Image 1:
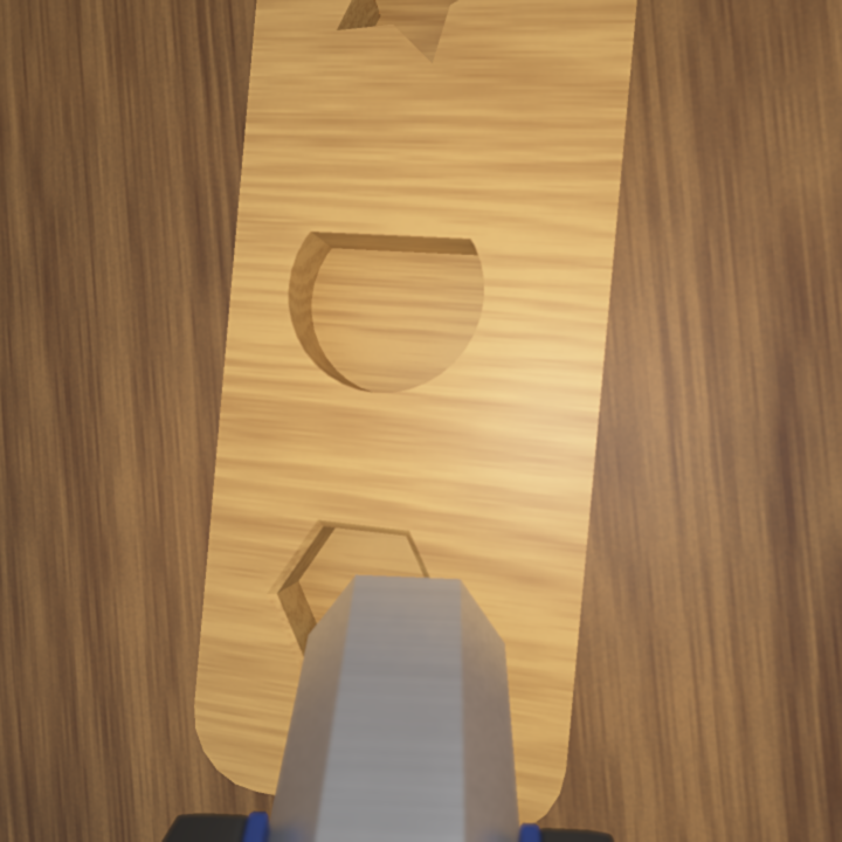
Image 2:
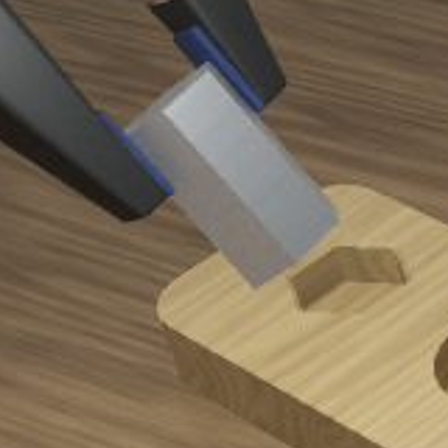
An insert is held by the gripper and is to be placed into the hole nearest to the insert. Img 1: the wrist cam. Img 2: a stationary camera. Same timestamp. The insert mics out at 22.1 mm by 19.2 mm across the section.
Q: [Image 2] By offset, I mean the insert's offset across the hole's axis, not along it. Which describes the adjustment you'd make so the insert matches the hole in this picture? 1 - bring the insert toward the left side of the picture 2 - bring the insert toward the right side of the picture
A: 2
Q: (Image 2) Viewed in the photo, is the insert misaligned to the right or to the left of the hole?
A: Left
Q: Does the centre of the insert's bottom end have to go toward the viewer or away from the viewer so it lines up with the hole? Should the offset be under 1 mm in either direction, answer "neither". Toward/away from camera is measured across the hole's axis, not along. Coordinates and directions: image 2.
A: Away
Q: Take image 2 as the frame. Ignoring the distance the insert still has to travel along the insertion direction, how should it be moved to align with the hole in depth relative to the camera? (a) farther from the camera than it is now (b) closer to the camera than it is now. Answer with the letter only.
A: a
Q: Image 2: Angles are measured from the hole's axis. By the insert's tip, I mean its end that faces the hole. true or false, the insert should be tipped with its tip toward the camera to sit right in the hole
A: false
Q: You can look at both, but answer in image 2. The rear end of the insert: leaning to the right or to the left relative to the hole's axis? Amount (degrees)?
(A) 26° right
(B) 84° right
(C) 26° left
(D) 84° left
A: C
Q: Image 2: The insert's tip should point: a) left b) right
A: a
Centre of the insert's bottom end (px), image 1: [406, 639]
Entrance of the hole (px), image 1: [355, 606]
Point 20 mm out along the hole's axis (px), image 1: [302, 651]
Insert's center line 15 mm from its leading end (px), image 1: [398, 762]
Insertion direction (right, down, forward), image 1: [0.18, 0.01, 0.98]
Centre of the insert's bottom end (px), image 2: [296, 248]
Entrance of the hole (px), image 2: [348, 275]
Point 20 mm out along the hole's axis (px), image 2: [325, 186]
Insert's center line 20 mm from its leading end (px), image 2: [220, 162]
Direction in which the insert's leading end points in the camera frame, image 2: [0.58, 0.72, 0.38]
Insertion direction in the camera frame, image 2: [0.08, 0.74, 0.66]
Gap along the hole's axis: 12.6 mm
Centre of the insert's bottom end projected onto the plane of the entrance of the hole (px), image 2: [311, 304]
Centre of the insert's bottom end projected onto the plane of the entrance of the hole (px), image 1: [427, 612]
